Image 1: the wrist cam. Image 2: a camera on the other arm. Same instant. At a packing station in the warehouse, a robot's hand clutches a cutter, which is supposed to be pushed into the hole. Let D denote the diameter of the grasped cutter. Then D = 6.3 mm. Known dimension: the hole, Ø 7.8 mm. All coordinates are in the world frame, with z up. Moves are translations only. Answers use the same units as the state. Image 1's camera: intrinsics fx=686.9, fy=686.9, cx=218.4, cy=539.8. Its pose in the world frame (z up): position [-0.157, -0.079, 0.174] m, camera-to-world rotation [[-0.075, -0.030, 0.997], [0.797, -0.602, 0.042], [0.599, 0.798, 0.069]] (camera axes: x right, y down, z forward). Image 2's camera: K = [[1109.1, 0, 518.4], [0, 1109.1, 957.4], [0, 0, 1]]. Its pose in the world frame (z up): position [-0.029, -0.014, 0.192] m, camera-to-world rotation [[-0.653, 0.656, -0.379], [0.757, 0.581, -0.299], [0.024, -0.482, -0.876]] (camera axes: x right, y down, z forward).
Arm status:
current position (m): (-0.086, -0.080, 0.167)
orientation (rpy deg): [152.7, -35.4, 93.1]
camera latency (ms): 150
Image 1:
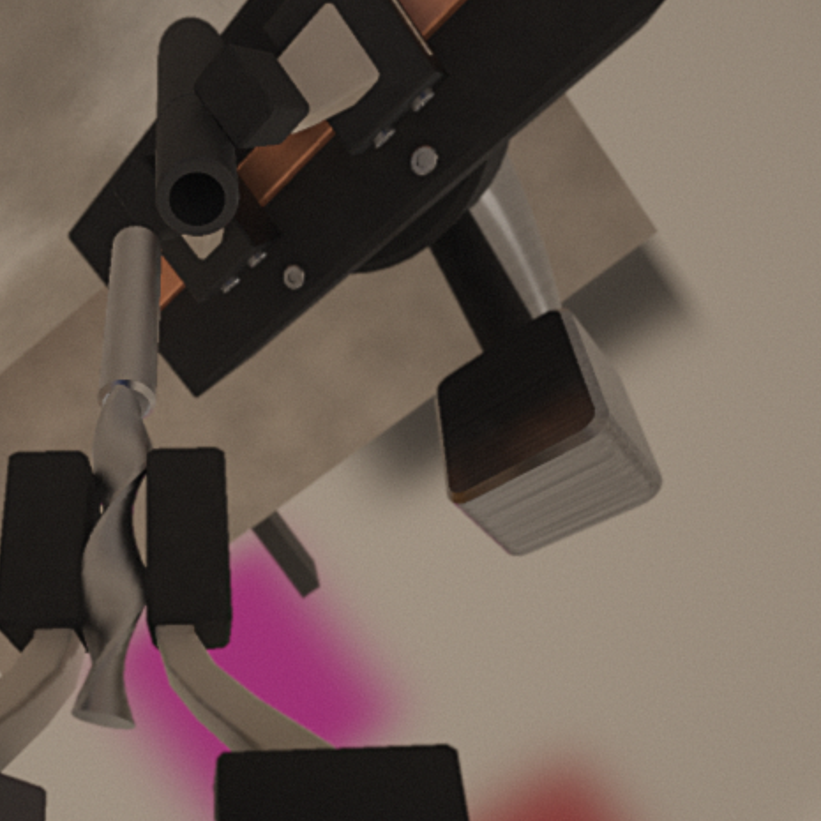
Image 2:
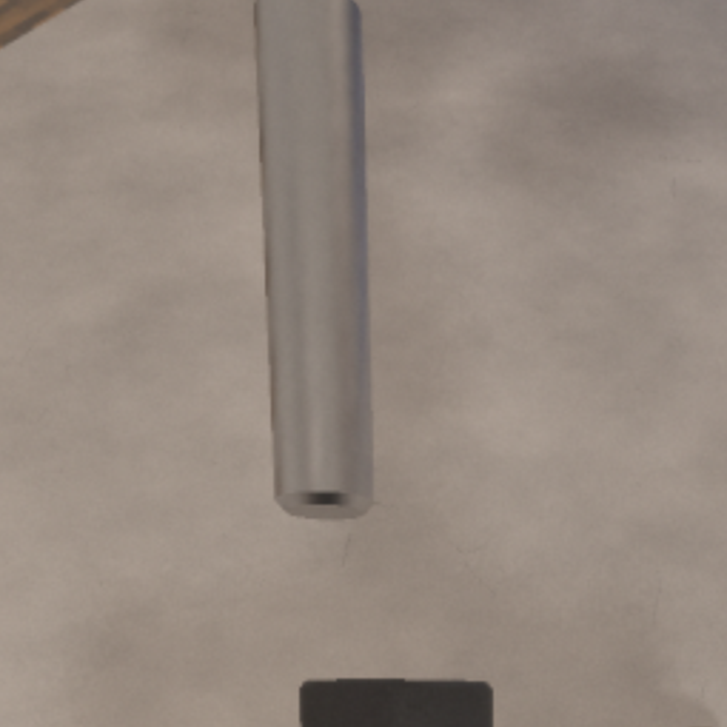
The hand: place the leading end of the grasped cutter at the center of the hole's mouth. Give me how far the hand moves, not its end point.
(0.006, 0.012, -0.002)
